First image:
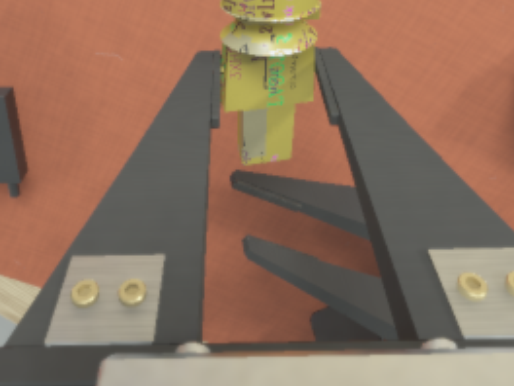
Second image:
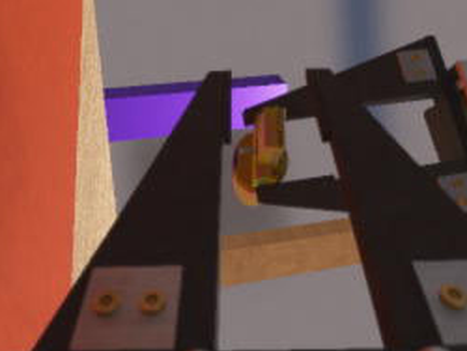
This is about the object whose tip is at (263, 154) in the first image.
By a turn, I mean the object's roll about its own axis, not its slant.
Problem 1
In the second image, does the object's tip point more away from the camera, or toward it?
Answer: toward
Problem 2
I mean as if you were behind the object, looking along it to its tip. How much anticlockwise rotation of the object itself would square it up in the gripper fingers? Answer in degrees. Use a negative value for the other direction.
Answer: -11.6
